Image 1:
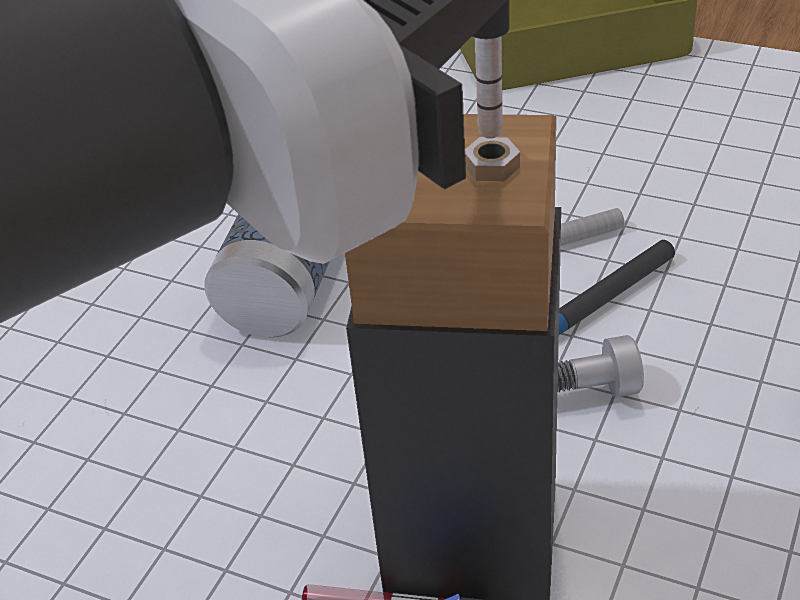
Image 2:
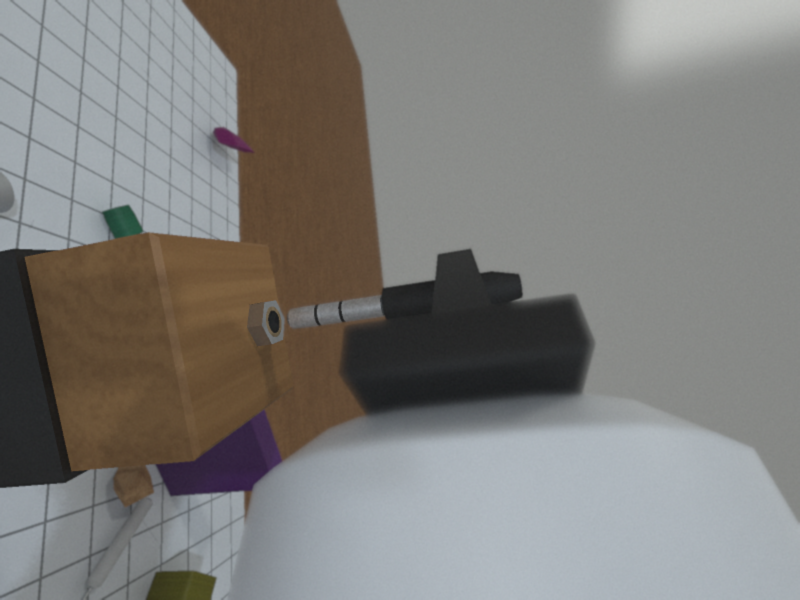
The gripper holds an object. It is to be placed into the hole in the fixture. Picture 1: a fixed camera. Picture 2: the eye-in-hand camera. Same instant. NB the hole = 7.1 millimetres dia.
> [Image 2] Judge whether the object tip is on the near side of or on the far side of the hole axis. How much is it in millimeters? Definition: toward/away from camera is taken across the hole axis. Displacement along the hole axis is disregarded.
Near side, 0.2 mm
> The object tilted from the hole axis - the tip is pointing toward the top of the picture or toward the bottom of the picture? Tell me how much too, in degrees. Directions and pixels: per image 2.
0 degrees
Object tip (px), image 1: [490, 133]
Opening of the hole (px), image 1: [491, 151]
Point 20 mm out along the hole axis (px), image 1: [489, 84]
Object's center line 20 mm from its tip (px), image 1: [488, 64]
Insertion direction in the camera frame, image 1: [0.07, 0.74, 0.66]
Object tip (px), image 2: [290, 319]
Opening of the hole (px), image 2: [274, 321]
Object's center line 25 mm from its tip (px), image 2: [369, 307]
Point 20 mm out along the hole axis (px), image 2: [335, 312]
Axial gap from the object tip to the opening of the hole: 5.5 mm
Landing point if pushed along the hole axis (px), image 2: [273, 321]
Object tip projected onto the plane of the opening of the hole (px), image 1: [490, 151]
